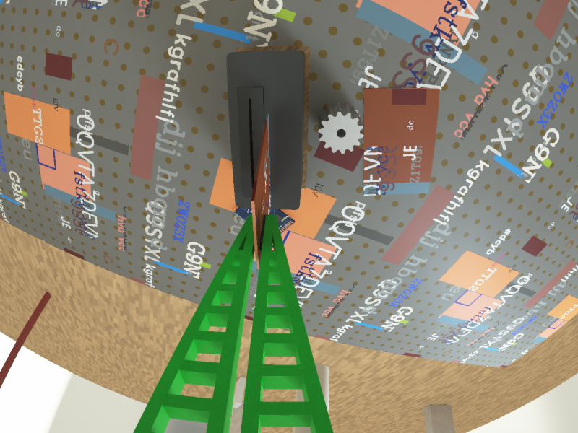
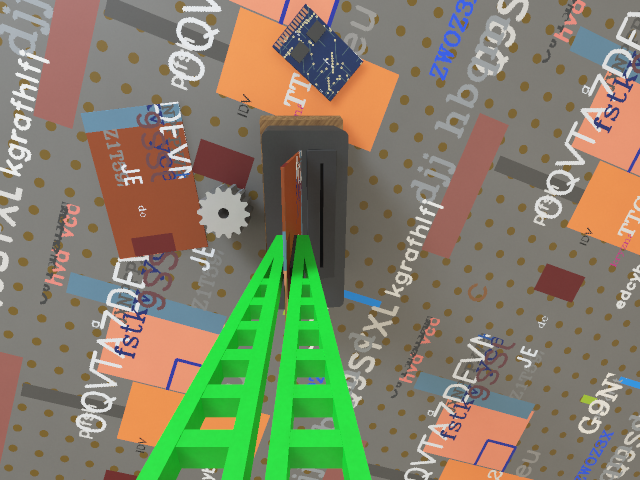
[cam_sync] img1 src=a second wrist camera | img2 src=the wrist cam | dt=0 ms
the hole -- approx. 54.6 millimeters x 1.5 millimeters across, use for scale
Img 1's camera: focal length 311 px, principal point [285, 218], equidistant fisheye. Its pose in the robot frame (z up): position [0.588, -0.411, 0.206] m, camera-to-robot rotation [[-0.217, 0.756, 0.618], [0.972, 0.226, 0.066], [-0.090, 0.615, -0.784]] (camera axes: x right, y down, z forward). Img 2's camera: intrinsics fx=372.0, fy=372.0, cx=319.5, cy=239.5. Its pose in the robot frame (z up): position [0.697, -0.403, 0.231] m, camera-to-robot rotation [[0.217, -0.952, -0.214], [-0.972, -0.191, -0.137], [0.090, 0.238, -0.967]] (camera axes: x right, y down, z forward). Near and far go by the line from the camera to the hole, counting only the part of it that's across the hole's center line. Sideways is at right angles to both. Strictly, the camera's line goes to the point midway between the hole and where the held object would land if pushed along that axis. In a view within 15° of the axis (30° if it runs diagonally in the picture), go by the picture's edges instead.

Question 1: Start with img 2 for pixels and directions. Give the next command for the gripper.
Tilt the grasped workpiece's tail end 4° to the right and 6° further from the camera, pivoting on its tip. Move the grasped workpiece 8.6 mm to the right and 8.9 mm further from the camera. Then slide it straight in.
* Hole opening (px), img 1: [251, 145]
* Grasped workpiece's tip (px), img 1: [268, 159]
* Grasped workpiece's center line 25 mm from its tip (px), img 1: [266, 180]
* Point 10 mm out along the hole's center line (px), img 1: [247, 151]
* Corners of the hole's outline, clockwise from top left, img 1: [248, 100], [251, 100], [254, 187], [252, 187]
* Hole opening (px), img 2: [321, 218]
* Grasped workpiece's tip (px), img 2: [301, 207]
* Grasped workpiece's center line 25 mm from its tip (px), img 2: [298, 219]
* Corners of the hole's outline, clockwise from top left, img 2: [320, 165], [323, 165], [322, 266], [319, 266]
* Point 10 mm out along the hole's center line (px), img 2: [323, 224]
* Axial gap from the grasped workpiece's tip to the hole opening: 3.4 mm
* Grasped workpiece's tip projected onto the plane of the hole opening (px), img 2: [300, 205]
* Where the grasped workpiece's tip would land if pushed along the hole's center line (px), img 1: [269, 157]
